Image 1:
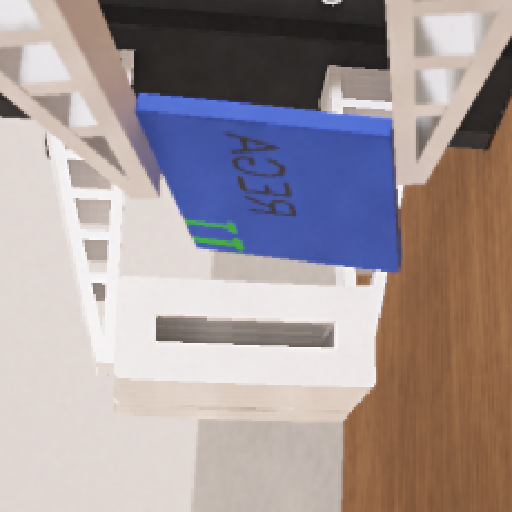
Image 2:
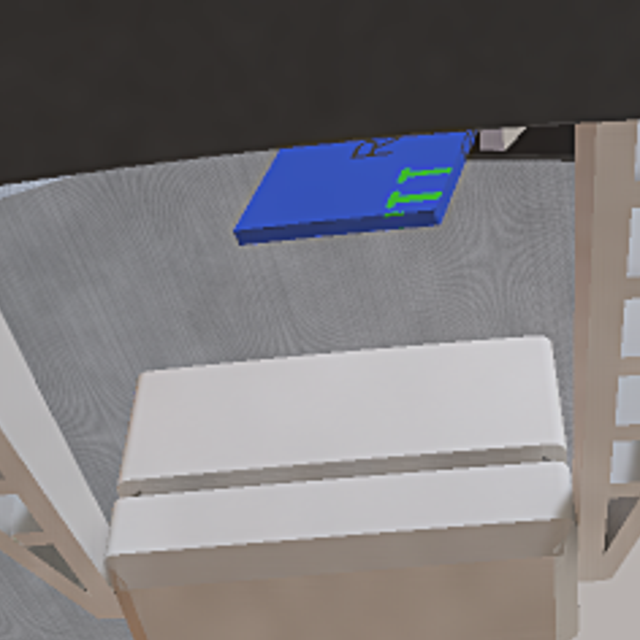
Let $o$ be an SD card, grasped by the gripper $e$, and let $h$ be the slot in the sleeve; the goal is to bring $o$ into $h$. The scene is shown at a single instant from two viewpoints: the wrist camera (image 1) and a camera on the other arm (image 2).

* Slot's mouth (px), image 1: (246, 332)
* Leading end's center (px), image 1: (298, 253)
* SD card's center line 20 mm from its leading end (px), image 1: (277, 174)
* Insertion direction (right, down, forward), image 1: [-0.20, 0.42, 0.88]
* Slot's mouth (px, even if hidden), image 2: (350, 415)
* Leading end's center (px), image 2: (333, 228)
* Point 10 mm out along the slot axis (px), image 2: (352, 346)
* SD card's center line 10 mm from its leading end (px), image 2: (358, 177)
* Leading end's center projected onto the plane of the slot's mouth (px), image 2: (323, 417)
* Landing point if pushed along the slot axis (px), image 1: (264, 332)
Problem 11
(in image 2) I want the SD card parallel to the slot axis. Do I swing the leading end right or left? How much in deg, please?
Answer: 15 degrees right
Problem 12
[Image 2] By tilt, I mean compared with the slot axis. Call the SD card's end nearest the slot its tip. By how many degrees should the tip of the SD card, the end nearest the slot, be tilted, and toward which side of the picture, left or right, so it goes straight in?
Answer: 15° to the right
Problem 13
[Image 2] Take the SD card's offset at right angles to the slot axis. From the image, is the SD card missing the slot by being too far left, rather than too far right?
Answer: Yes
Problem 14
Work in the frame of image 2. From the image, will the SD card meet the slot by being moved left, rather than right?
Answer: No
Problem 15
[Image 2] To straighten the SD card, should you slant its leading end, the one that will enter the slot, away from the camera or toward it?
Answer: toward
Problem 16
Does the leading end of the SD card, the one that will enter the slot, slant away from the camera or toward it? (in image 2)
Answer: away
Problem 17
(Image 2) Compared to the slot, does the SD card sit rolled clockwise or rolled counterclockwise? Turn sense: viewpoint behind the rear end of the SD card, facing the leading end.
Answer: Clockwise
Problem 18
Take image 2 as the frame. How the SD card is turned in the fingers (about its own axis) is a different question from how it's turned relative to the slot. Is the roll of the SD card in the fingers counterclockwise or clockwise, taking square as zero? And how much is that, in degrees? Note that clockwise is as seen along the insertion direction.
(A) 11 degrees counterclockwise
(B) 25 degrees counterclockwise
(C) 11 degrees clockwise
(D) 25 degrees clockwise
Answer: C
